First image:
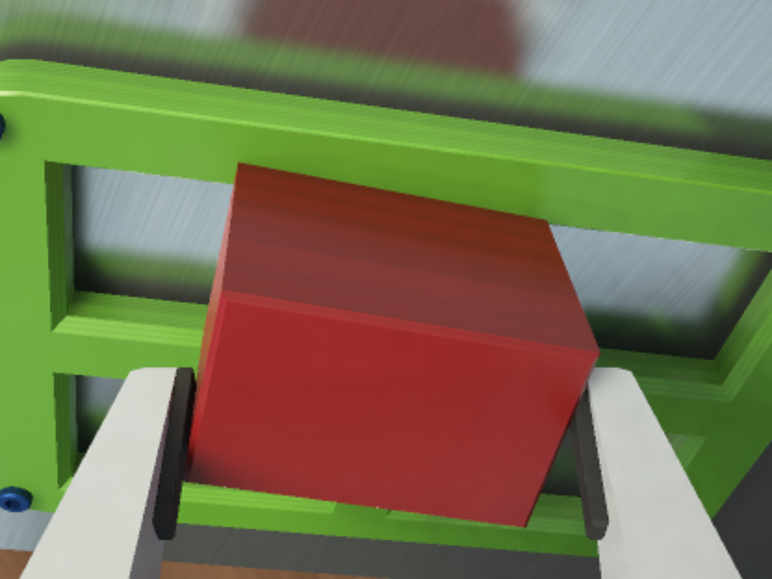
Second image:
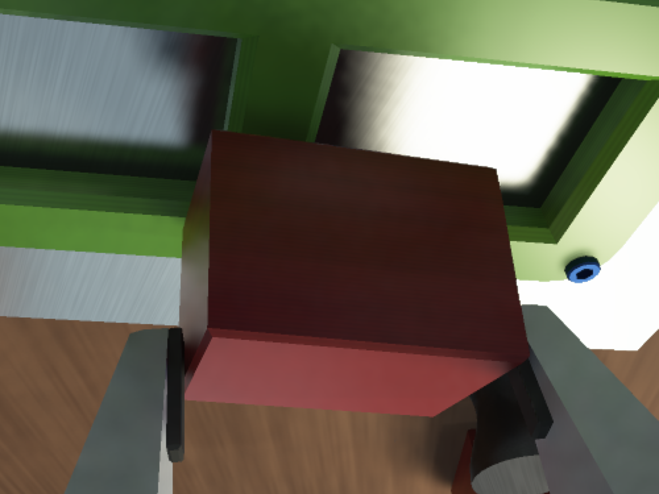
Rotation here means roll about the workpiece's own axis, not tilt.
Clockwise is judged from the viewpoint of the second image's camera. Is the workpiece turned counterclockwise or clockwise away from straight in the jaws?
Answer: clockwise

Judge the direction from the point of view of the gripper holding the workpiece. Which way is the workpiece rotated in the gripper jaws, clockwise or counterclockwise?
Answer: clockwise
